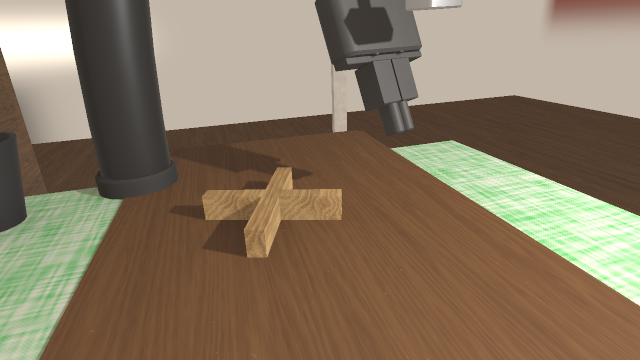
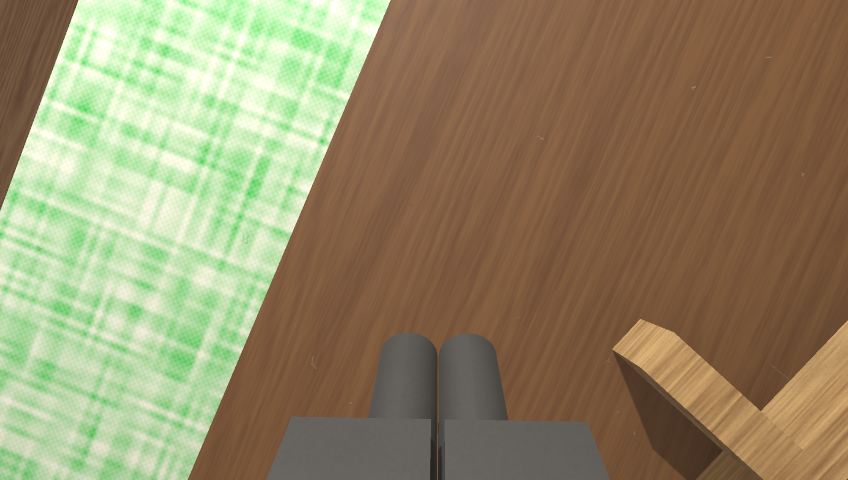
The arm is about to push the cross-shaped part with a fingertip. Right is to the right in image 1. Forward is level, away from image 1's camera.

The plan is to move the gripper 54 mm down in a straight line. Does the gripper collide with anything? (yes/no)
no
